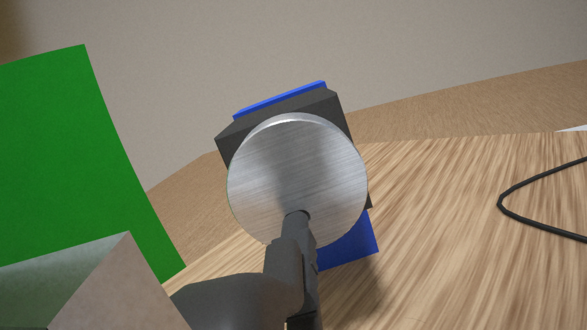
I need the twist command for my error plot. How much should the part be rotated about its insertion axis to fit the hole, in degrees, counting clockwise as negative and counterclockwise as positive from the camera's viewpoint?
-4°
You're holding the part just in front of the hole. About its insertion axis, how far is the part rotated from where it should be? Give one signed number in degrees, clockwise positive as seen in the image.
-4°
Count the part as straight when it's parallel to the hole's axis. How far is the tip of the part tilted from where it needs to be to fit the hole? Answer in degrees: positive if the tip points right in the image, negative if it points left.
+3°
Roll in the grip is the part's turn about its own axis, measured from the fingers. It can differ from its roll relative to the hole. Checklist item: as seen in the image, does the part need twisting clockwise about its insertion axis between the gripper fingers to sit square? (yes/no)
Yes
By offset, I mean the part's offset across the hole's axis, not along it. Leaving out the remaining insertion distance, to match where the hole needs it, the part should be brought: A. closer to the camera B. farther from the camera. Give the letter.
B
